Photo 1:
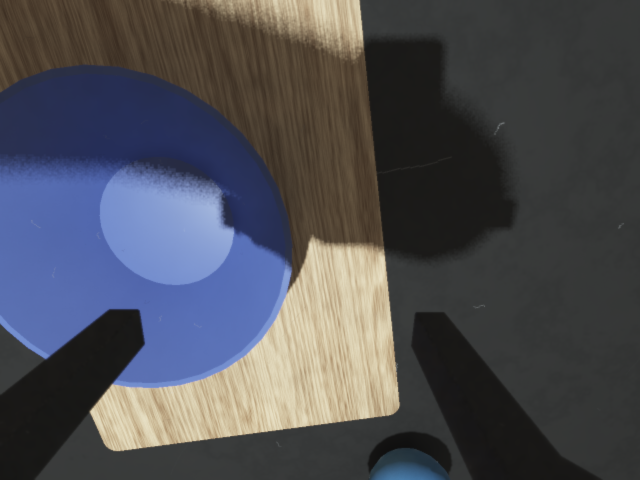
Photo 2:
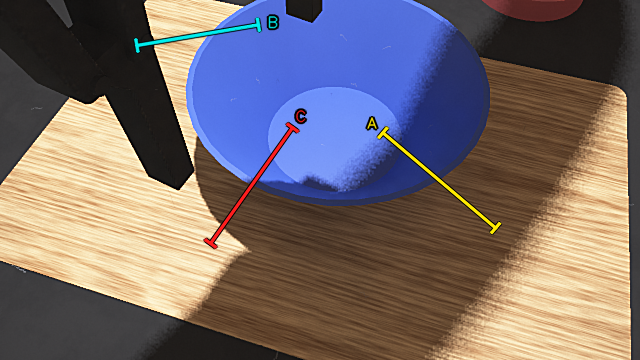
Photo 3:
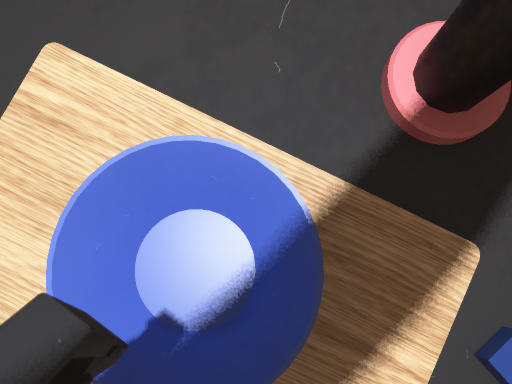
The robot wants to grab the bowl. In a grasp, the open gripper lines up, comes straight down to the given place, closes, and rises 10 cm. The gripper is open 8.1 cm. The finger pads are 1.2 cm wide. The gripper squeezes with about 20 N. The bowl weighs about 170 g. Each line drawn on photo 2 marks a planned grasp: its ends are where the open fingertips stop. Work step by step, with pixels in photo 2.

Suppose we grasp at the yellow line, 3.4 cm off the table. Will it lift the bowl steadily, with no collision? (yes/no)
Open fingertips: (382, 132) and (495, 227)
Way in: clear.
The fingers overlap it by 2.1 cm from their tips.
Width at the pads: 1.9 cm
Once gripped, the pads press on it about 20° from head-on.
Weight: about 170 g
Center of mass: (335, 115), 7.5 cm horizontally from the middle of where it's gripped
That's more twist than the pads can resist.
Answer: no
